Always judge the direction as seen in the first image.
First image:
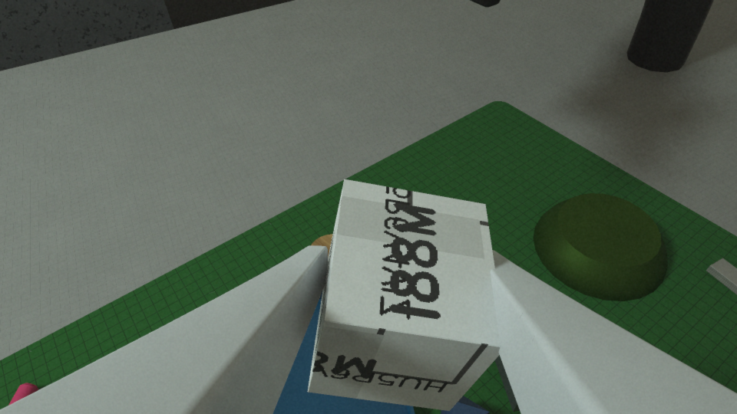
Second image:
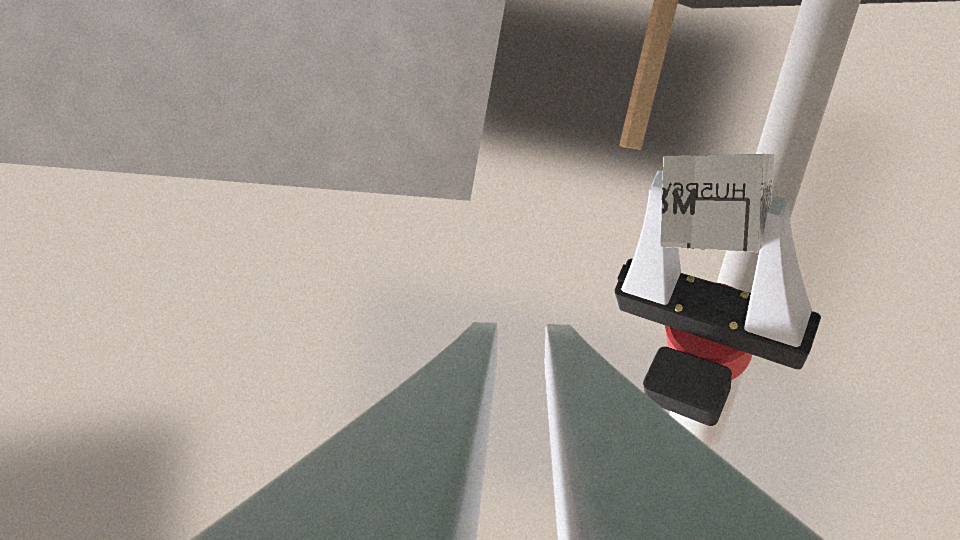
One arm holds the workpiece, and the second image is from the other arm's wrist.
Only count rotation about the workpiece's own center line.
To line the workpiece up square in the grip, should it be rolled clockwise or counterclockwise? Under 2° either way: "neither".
counterclockwise
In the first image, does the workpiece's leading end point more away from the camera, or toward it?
away
